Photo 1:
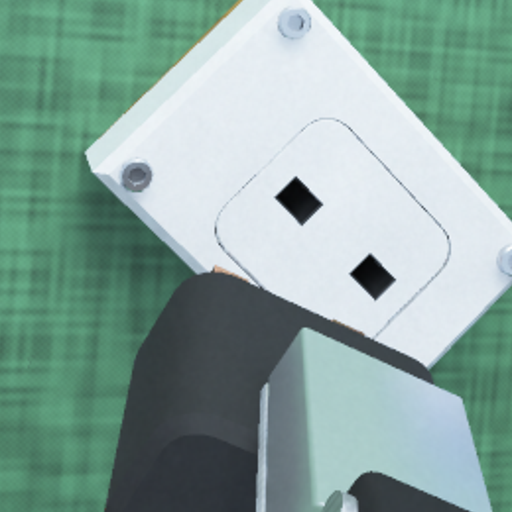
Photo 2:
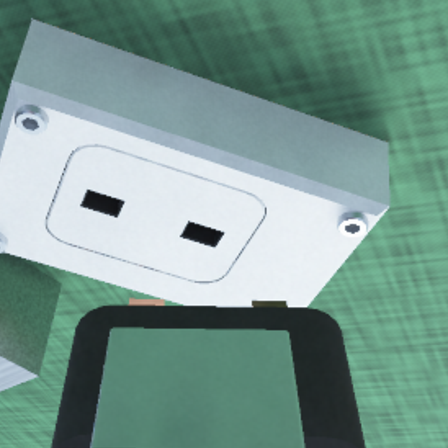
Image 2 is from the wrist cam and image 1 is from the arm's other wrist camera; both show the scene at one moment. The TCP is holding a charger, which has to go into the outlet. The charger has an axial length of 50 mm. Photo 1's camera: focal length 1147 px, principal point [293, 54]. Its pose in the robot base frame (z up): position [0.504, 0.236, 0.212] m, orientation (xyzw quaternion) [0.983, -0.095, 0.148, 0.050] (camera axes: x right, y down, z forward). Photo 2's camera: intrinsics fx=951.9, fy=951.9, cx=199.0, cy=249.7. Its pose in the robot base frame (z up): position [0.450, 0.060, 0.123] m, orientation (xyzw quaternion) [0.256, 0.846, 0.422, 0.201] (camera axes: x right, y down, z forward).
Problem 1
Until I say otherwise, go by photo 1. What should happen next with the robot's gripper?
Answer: Swing the charger's rear end 14° right and 16° toward the top of the picture, pivoting on its leading end. Turn it 21° clockwise, as seen from its rear end. Shift the charger 17.0 mm right and 2.2 mm toward the top of the picture. Then push it straight in.
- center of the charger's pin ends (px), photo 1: [285, 306]
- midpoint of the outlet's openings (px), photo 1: [336, 239]
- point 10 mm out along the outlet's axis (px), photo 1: [351, 254]
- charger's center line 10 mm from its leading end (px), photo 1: [285, 344]
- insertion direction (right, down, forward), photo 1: [-0.25, -0.12, 0.96]
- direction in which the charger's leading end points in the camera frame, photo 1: [0.00, -0.39, 0.92]
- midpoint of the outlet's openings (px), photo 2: [152, 219]
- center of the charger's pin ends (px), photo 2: [207, 307]
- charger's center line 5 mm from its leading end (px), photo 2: [207, 323]
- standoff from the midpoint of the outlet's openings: 28.1 mm
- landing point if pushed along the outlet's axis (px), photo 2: [221, 192]
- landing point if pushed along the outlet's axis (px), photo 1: [249, 257]
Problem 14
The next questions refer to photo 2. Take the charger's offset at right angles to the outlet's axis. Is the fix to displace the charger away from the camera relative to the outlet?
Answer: Yes
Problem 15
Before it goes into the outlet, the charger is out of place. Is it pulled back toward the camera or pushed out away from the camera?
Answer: Pulled back
